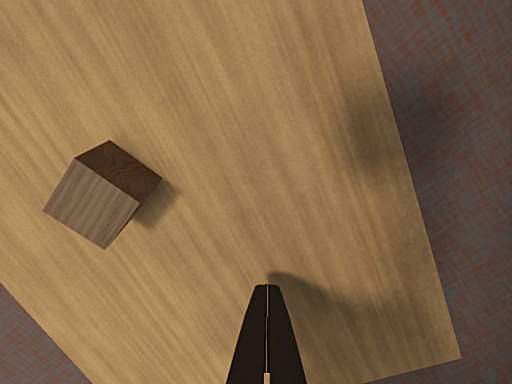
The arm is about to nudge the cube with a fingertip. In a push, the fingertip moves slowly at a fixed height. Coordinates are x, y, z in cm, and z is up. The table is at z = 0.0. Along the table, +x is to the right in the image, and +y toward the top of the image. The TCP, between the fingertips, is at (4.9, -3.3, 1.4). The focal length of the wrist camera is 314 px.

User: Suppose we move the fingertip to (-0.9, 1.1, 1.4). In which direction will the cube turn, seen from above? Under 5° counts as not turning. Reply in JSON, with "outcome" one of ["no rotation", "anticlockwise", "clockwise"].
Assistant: {"outcome": "anticlockwise"}

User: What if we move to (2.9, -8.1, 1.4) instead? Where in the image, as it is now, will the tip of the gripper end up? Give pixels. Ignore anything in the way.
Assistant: (226, 362)

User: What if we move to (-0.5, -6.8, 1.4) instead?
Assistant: (156, 342)
